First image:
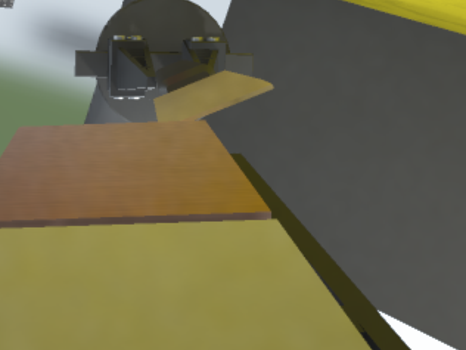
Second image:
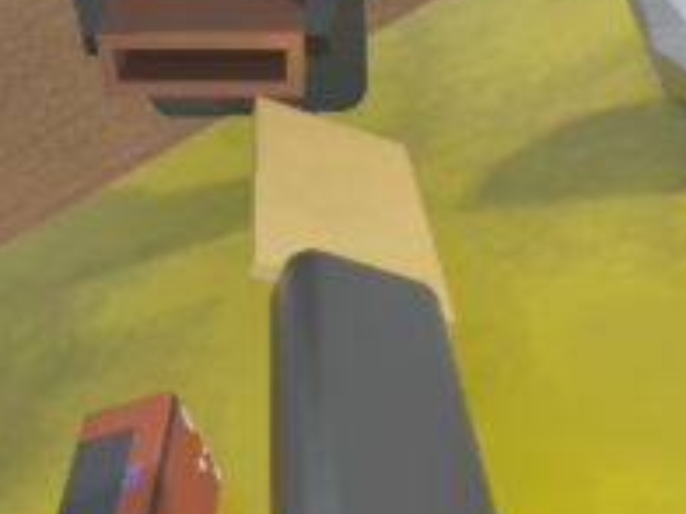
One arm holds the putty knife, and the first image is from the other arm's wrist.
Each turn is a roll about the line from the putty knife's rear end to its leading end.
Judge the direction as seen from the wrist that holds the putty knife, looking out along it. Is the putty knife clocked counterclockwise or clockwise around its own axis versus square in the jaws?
Clockwise
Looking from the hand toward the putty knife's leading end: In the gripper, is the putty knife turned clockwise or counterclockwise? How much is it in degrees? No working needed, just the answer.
23 degrees clockwise
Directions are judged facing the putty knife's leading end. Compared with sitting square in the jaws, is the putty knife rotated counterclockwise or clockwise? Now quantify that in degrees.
23 degrees counterclockwise
